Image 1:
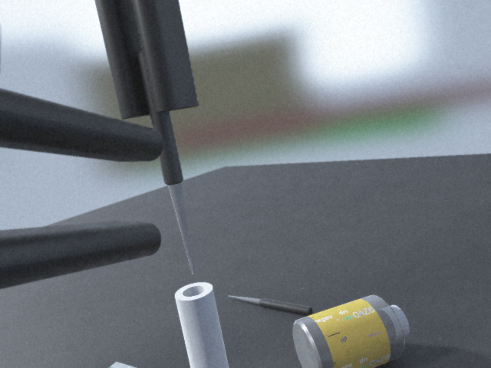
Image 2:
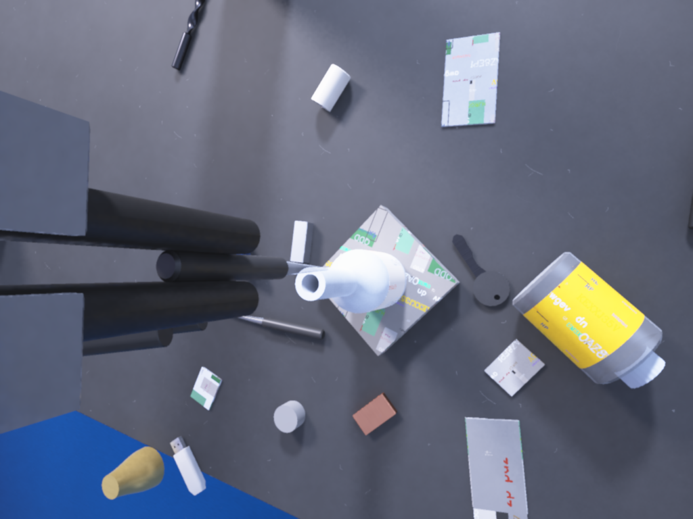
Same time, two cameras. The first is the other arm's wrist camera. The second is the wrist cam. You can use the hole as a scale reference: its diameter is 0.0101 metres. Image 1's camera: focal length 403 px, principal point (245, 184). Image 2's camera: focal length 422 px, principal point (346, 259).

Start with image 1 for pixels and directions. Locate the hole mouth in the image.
(193, 291)

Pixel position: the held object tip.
(193, 274)

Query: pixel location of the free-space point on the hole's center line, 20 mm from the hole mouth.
(184, 248)

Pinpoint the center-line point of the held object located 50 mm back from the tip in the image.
(171, 170)

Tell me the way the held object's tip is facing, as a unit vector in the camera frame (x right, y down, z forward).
[0.17, 0.97, 0.19]

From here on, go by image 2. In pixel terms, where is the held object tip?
(327, 269)

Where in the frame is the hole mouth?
(310, 283)

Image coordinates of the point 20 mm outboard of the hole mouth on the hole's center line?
(290, 284)

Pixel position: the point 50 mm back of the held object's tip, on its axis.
(271, 268)

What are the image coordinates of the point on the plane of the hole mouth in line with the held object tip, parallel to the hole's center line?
(329, 269)

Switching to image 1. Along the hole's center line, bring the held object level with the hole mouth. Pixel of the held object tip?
(194, 279)

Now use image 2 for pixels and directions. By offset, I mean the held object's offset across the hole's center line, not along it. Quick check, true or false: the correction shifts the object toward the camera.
False

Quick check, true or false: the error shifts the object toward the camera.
True

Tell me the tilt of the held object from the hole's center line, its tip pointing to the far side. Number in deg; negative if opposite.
0
